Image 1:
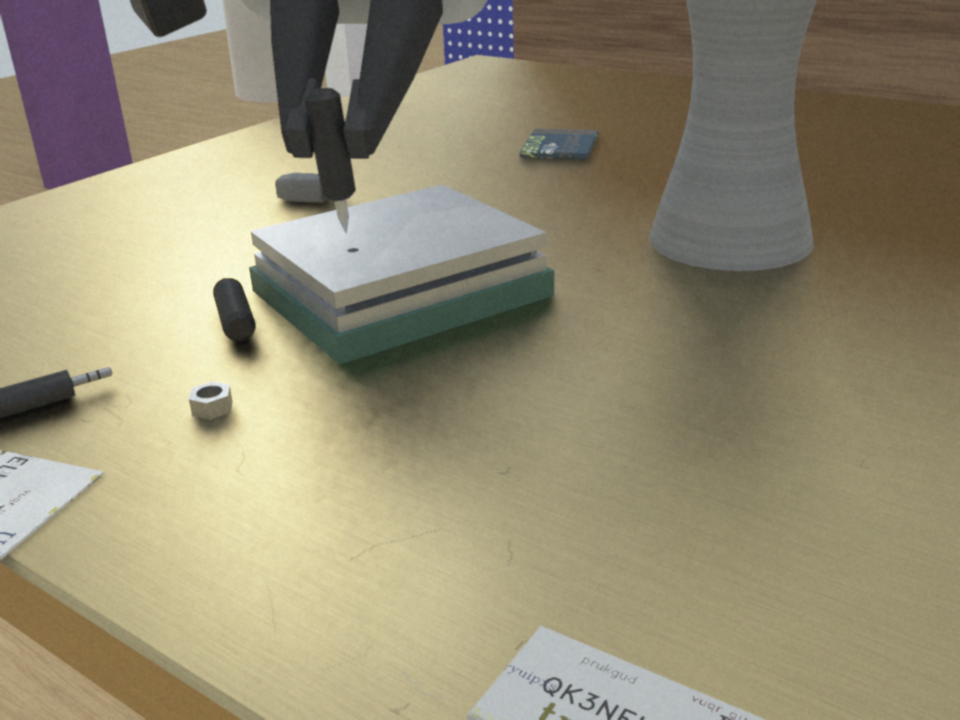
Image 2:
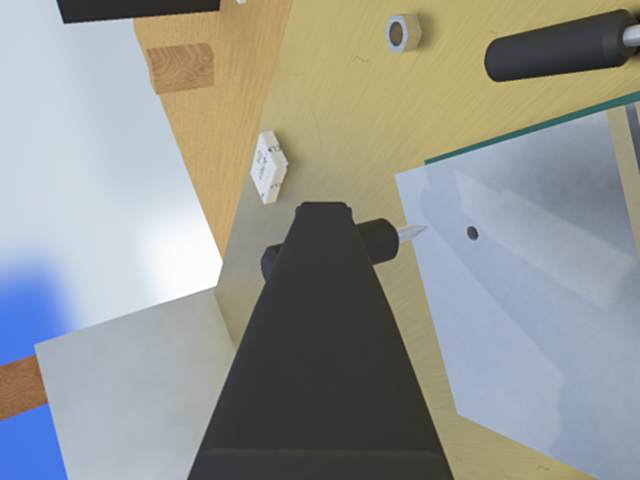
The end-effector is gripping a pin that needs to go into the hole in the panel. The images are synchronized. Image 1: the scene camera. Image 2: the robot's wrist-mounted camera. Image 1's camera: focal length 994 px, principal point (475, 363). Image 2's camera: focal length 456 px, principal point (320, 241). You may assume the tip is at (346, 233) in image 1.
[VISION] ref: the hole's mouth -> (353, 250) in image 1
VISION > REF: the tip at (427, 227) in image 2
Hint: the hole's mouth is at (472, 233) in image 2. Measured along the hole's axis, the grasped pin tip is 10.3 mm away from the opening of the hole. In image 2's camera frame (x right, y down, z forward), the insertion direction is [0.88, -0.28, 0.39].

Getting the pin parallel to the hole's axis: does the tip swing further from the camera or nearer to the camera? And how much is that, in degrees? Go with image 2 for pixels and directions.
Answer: 2.7 degrees nearer

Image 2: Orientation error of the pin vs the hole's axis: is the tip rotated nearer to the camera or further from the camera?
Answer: further

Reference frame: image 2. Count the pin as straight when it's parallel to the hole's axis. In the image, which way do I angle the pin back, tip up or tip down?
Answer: Tip up

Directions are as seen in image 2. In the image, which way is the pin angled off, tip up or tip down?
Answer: Tip down

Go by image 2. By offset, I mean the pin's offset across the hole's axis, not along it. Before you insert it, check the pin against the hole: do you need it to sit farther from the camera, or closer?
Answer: Closer

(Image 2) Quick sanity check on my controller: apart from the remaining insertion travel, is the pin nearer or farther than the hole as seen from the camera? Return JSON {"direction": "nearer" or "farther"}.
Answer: {"direction": "farther"}
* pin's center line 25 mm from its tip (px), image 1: (334, 168)
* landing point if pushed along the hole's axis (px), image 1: (348, 258)
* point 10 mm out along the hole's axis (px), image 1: (350, 225)
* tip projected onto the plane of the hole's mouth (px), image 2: (453, 218)
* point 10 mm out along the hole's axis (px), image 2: (447, 242)

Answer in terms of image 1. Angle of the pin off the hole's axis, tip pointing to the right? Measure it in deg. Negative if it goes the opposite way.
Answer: 3.6
